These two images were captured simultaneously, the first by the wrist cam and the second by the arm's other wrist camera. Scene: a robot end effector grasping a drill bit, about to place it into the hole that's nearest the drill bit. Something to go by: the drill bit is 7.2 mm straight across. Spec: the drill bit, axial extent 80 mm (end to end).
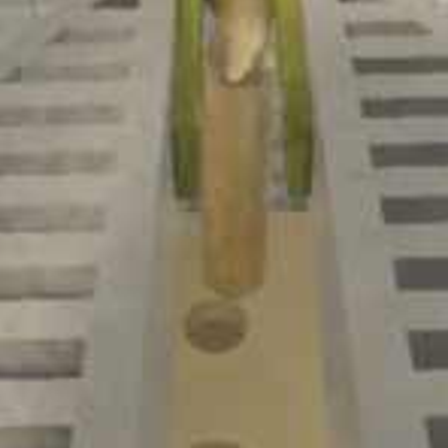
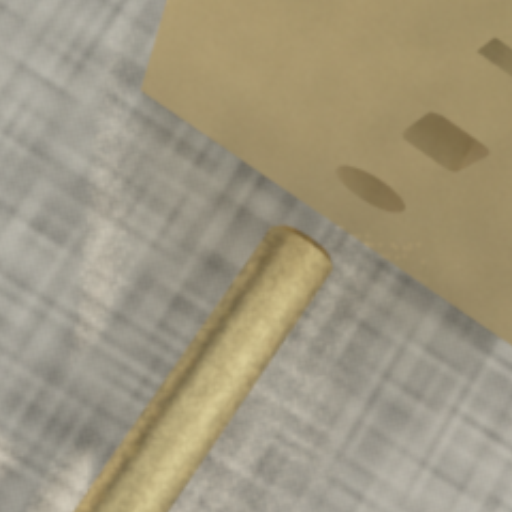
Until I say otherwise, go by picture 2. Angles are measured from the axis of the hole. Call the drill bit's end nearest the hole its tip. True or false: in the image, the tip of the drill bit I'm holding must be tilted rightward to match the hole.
False
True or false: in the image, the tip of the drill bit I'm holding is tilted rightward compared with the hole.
True
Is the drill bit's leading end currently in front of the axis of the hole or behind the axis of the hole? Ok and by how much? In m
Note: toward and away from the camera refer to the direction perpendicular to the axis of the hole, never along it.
0.001 m behind
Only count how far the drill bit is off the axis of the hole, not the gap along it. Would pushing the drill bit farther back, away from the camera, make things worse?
Yes
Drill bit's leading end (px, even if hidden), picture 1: (233, 275)
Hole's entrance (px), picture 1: (215, 325)
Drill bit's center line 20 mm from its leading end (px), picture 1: (235, 161)
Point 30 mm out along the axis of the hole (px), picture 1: (207, 155)
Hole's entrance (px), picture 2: (370, 189)
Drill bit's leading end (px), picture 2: (305, 243)
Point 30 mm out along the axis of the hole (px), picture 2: (199, 456)
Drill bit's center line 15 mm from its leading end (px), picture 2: (216, 372)
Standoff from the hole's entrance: 0.008 m
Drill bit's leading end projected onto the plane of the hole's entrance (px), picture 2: (346, 179)
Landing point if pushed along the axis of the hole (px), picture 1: (234, 314)
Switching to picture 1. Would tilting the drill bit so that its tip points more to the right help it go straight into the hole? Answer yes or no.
yes
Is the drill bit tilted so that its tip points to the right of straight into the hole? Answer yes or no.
no
